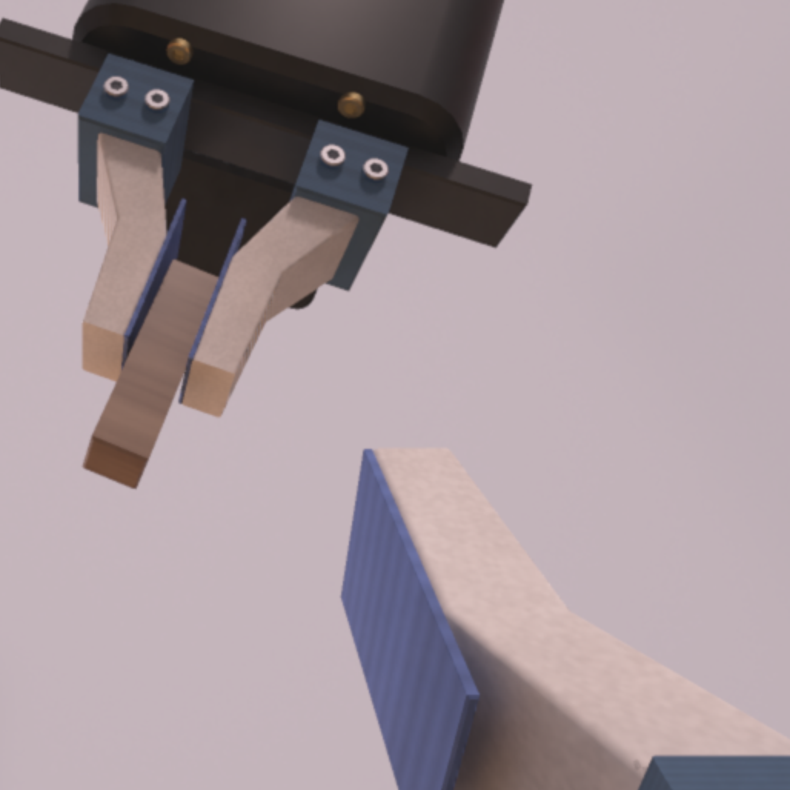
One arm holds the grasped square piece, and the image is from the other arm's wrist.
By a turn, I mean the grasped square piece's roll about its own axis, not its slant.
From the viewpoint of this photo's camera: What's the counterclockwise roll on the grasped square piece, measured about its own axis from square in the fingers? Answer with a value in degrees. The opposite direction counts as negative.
-4.9

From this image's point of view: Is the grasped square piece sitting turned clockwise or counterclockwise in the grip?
Clockwise

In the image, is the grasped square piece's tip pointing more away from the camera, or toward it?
Toward

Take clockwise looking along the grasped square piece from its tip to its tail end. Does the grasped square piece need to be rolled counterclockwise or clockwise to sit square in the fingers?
Counterclockwise
